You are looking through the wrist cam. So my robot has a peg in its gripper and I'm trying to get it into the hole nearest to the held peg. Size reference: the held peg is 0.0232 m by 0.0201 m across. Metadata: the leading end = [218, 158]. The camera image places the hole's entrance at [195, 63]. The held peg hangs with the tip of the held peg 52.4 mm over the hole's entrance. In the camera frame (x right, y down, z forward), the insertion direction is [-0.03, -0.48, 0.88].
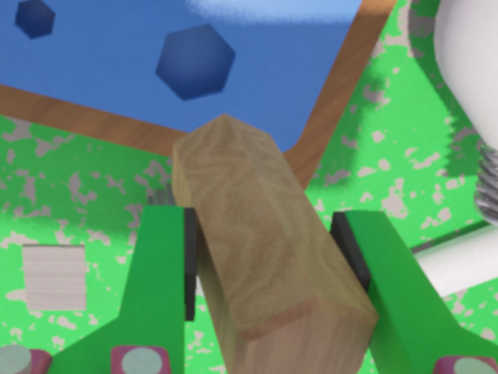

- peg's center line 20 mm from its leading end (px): [245, 220]
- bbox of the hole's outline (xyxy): [156, 24, 235, 100]
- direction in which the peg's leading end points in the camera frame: [-0.16, -0.57, 0.81]
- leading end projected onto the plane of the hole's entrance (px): [196, 74]
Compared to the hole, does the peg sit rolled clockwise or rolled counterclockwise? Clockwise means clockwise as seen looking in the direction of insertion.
counterclockwise
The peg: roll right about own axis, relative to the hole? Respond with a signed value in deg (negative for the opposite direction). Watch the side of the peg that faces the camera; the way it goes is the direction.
-16.7
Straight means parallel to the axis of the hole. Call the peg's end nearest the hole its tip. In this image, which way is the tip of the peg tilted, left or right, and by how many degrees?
Left, 5.0 degrees
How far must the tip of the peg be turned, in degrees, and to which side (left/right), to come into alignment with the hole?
5.0 degrees, right
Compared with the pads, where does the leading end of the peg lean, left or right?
left
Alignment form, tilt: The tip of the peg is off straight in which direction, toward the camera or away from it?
The tip is off straight by 8.7° toward the camera.
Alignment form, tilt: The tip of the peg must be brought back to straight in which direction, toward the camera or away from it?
The tip must be brought back 8.7° away from the camera.
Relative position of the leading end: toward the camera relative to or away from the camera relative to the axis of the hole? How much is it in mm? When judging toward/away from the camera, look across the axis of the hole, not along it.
away, 3.2 mm
